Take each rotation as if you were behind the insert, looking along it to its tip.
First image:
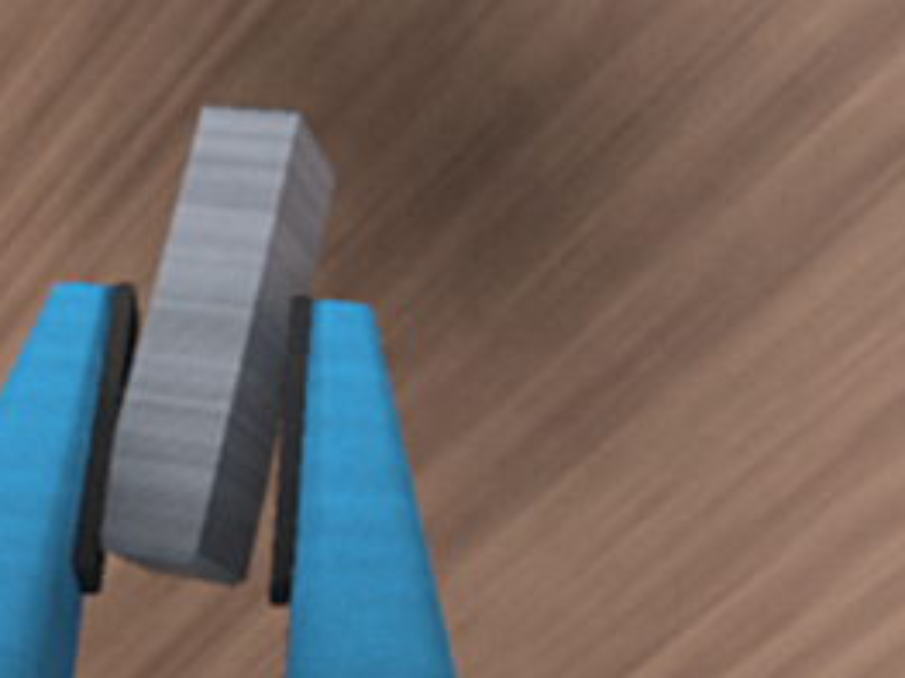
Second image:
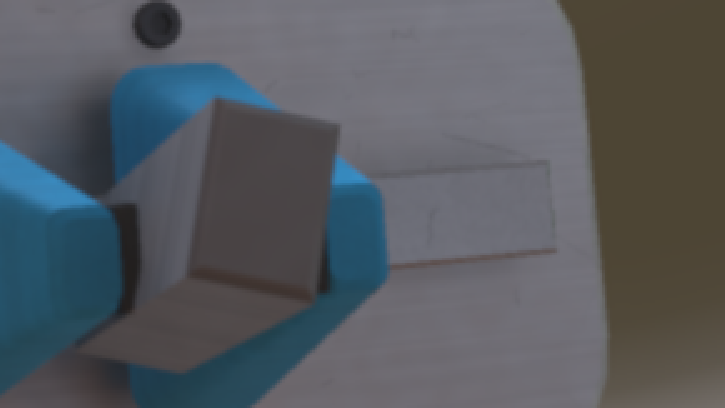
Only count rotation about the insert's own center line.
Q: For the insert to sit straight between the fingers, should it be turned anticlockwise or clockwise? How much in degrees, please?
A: clockwise, 18°

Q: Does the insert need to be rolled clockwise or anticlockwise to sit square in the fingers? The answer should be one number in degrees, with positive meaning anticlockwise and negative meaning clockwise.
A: -18
